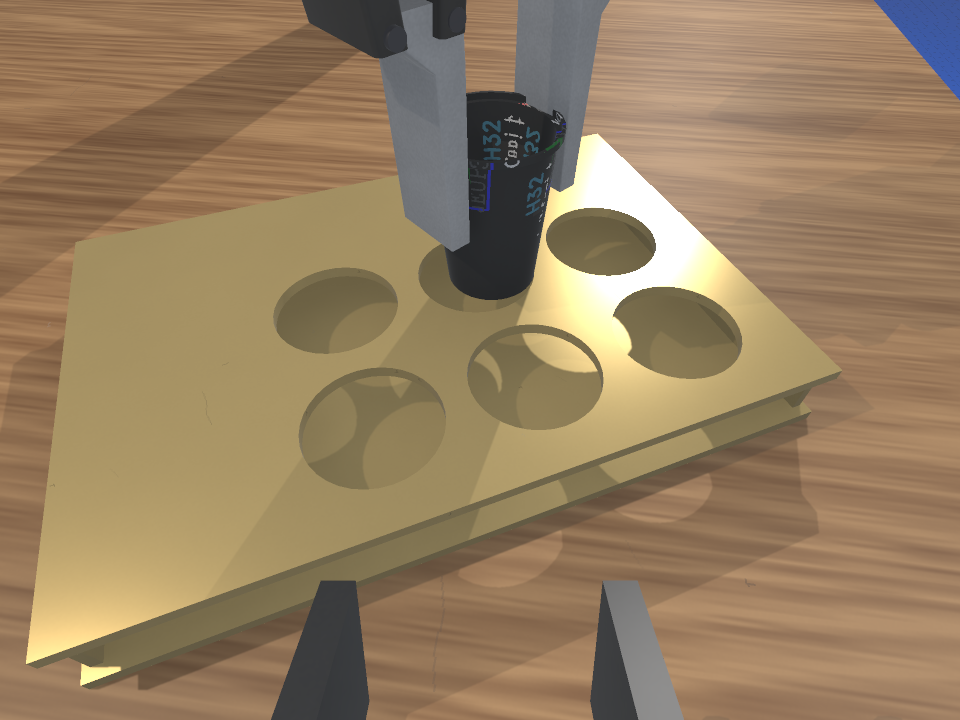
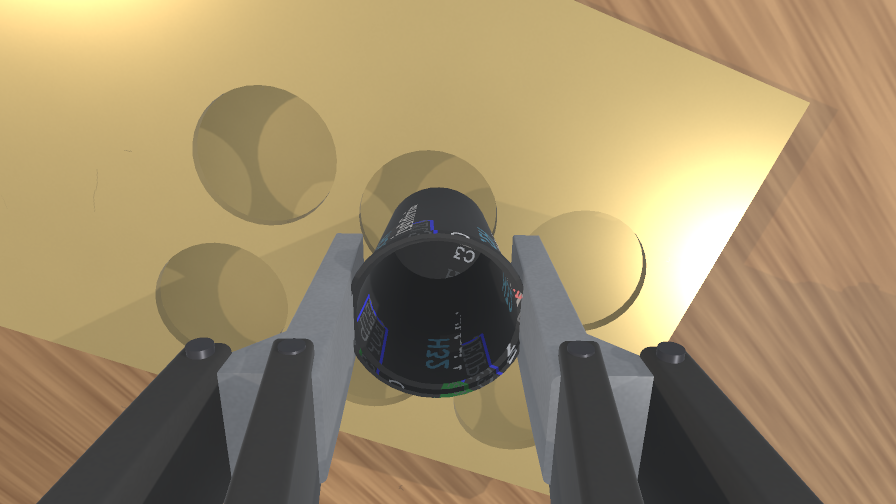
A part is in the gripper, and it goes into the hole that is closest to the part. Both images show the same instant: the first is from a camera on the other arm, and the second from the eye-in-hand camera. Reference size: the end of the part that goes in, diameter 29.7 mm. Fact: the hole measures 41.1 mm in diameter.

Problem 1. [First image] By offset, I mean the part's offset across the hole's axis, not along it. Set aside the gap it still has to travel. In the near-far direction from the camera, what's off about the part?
It's too near the camera.
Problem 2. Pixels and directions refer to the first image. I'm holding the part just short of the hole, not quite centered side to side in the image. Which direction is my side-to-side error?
Rightward.
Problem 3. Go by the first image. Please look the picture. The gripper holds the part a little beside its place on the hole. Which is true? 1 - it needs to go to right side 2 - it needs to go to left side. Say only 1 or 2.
2
